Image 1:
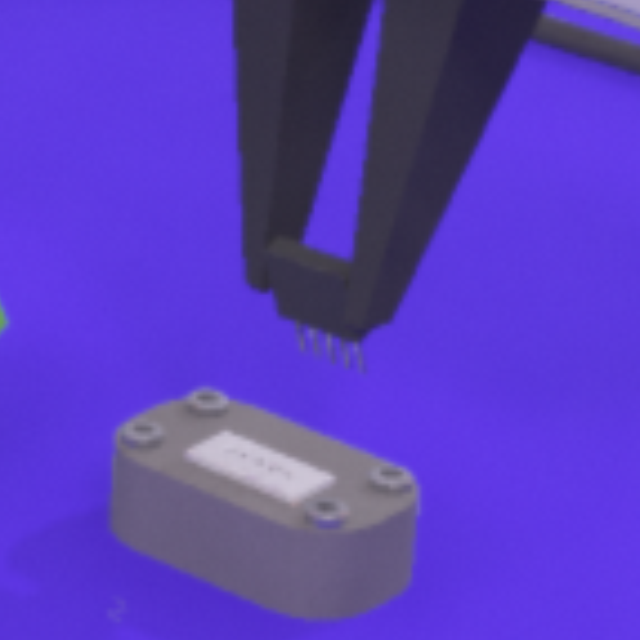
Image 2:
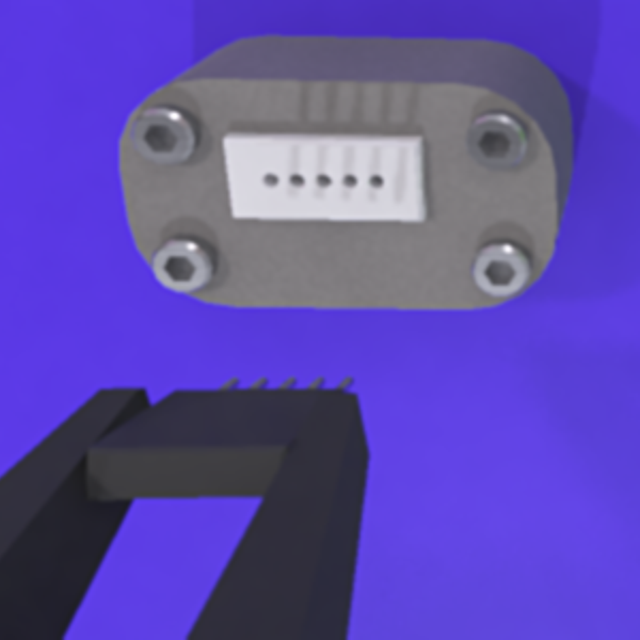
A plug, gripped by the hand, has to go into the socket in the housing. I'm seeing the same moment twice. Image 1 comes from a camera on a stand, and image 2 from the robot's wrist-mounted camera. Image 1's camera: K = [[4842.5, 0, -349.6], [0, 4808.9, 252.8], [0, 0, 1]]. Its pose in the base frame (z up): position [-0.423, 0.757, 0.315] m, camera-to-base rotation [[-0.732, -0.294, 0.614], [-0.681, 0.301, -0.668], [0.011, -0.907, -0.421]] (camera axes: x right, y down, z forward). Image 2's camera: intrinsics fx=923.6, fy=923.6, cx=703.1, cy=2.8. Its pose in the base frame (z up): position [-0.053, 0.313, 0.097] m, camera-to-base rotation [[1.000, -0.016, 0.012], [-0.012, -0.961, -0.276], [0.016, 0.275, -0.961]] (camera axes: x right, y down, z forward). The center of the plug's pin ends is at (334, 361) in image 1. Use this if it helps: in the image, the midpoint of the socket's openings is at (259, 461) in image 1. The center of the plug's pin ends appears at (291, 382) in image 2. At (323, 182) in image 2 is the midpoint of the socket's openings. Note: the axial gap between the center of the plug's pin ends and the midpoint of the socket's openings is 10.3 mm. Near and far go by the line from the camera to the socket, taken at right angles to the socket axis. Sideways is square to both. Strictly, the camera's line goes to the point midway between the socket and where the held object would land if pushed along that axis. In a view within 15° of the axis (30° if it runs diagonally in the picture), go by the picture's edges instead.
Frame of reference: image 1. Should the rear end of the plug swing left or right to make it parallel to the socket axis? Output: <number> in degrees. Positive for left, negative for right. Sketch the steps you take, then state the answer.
Tip at (334, 361)
10 mm back along its center line: (321, 306)
If it were straight, that would be at (339, 295)
The difference has a component of 16.8 px left
At about 7.47 px/mm, that's 16.8 / 7.47 = 2.2 mm
Its rear end leans asin(2.2 / 10) = 13° that way, so its tip points right
=> -13
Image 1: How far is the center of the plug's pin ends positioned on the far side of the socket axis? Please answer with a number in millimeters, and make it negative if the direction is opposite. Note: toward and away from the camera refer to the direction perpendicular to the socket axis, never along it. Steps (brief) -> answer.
Image 1: tip at (334, 361), socket at (259, 461)
Image 2: tip at (291, 382), socket at (323, 182)
Let g be the gap along the axis, d the offset away from image 1's camera, and s the offset to the right in image 1
s ≈ 9.0 mm
In image 1 it looks 14.5 mm out along the axis: 0.89 g + 0.45 d = 14.5
In image 2 it looks 9.1 mm across the axis (right is positive): 0.97 d - 0.25 s = 9.1
Solving: g = 10.4 mm, d = 11.7 mm
=> 11.7
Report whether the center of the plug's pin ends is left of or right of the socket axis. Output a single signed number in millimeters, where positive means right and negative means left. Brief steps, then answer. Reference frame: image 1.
Tip at (334, 361), socket at (259, 461)
Gap along the axis ≈ 10.3 mm
Pushed straight in, it lands at (328, 428)
Its miss has a component of 66.4 px right
Scale that way ≈ 7.41 px/mm
Offset = 66.4 / 7.41 = 9.0 mm
=> 9.0
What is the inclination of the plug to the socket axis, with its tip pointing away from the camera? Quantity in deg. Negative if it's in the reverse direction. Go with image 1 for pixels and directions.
15
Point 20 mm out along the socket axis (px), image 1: (269, 329)
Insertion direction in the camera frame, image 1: [-0.01, 0.91, 0.42]
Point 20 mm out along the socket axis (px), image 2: (224, 302)
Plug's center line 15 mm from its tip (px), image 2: (212, 450)
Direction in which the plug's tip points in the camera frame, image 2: [-0.05, 0.07, 1.00]
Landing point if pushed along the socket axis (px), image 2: (333, 314)
